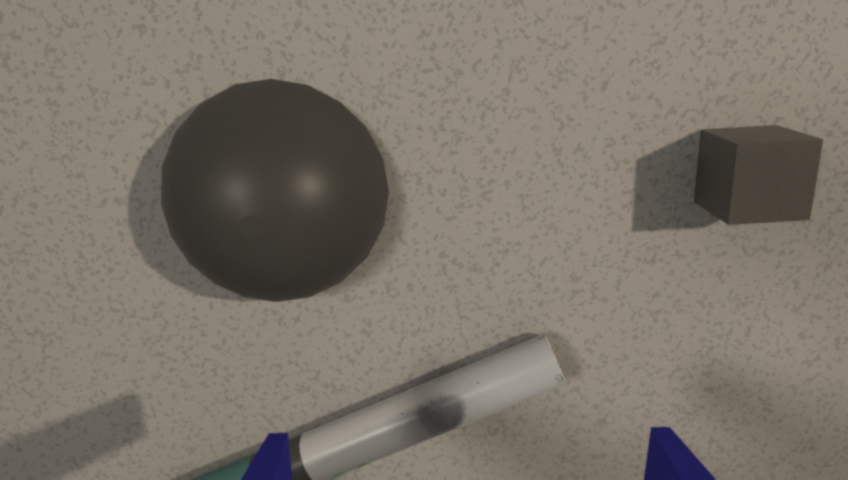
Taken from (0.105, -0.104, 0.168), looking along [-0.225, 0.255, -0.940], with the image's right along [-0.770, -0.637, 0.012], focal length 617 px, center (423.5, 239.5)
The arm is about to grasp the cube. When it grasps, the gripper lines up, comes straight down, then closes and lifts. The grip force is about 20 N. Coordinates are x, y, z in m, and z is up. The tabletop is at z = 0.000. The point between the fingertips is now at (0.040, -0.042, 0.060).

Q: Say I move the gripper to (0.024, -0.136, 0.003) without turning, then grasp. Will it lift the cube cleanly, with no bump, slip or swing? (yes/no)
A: yes

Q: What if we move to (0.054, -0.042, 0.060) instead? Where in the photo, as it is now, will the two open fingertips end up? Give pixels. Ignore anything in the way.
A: (236, 427) and (601, 421)

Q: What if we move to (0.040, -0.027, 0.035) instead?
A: (274, 433) and (570, 428)

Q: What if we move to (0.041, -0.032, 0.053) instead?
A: (268, 465) and (601, 459)
